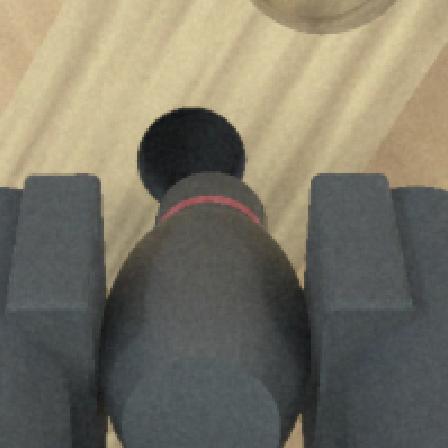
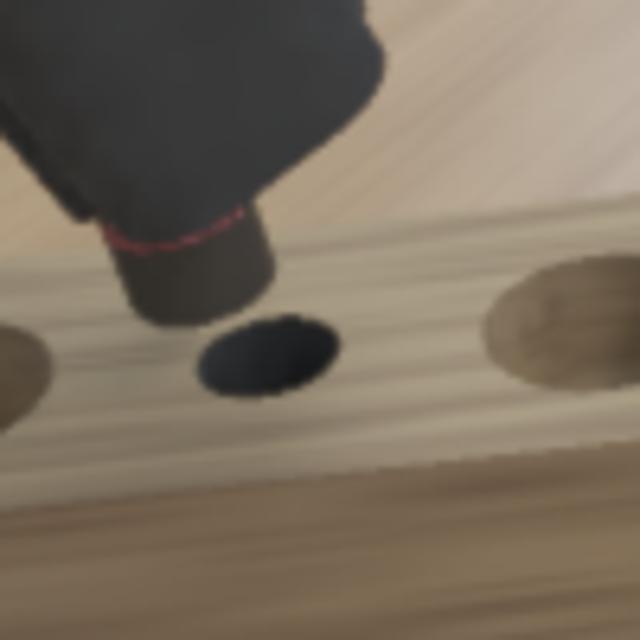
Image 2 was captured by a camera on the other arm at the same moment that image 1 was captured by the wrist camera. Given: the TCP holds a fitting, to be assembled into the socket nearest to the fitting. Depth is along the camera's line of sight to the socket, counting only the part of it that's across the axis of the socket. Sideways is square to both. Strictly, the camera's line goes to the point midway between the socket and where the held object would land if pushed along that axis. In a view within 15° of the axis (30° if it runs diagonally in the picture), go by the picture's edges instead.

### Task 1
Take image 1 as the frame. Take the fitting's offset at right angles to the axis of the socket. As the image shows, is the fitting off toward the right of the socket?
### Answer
Yes
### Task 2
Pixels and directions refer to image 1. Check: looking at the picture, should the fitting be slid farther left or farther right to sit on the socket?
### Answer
Farther left
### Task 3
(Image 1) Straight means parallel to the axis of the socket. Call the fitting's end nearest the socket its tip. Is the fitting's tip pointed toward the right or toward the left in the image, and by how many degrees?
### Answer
Toward the right, 2°
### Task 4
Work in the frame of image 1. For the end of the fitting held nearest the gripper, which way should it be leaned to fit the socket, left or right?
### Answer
right
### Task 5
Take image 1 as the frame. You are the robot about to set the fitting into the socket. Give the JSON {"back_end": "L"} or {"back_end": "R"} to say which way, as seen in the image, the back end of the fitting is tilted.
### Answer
{"back_end": "L"}
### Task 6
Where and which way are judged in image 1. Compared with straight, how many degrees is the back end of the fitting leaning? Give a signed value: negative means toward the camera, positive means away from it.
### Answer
+4°
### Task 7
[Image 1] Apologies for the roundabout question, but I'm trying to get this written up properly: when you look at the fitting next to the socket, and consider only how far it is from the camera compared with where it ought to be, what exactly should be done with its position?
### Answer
Move it closer to the camera
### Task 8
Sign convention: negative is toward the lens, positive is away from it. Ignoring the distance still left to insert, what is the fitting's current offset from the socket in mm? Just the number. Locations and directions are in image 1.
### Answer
4
